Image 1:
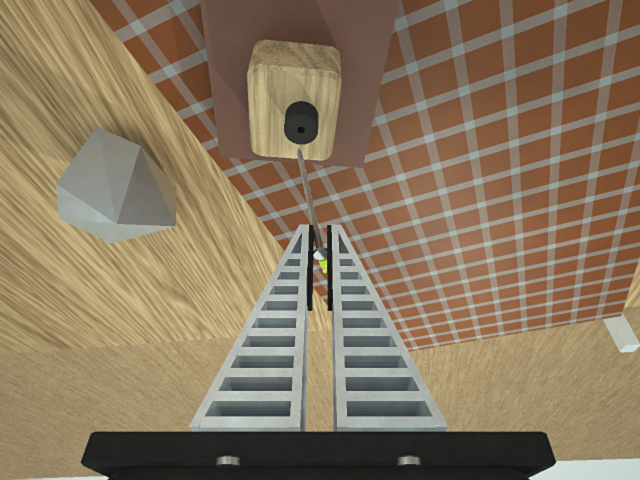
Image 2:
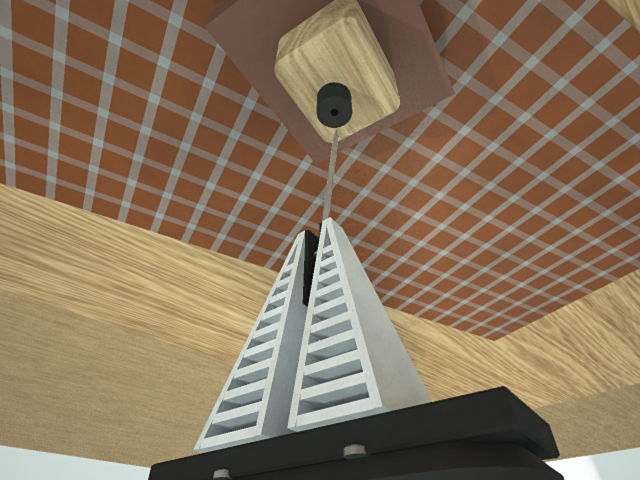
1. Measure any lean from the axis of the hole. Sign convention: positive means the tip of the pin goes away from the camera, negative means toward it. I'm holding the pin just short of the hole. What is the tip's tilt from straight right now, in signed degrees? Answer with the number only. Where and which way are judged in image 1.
3
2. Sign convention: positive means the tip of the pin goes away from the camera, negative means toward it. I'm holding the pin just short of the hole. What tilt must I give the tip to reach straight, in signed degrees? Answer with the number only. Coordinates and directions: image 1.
-3
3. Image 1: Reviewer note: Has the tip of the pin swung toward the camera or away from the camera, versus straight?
The tip has swung 3° away from the camera.
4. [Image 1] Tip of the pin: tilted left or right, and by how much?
Left by 9°
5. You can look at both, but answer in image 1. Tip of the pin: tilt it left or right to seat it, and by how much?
Right by 9°
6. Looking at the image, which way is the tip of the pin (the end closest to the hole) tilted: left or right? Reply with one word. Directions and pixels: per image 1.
left
